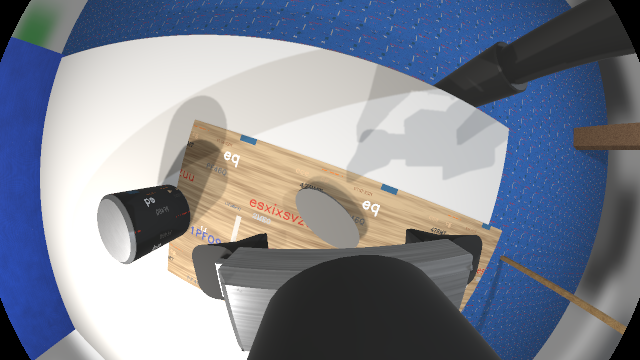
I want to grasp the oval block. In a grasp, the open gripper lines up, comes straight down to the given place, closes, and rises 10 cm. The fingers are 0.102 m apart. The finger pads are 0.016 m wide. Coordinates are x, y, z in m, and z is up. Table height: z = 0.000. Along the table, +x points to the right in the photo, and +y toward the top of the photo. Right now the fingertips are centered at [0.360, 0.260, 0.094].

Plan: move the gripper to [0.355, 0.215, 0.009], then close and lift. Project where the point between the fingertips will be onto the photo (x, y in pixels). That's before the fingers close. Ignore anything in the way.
[327, 252]

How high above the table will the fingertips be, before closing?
0.009 m

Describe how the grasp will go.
A finger catches its edge, and pushes it aside.

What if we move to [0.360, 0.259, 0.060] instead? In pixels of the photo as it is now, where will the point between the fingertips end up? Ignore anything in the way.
[335, 229]

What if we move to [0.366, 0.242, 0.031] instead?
[339, 236]
